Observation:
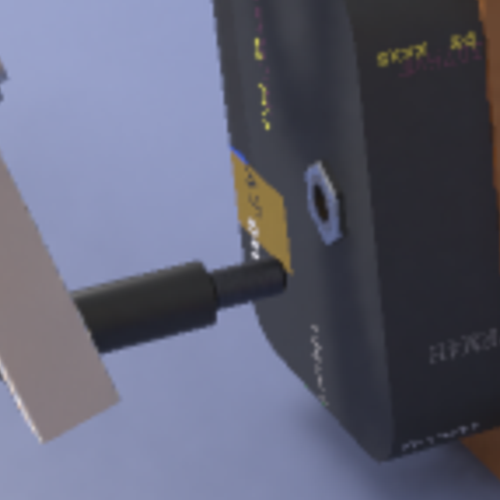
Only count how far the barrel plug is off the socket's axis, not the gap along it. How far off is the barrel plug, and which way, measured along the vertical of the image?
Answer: 8.0 mm toward the bottom
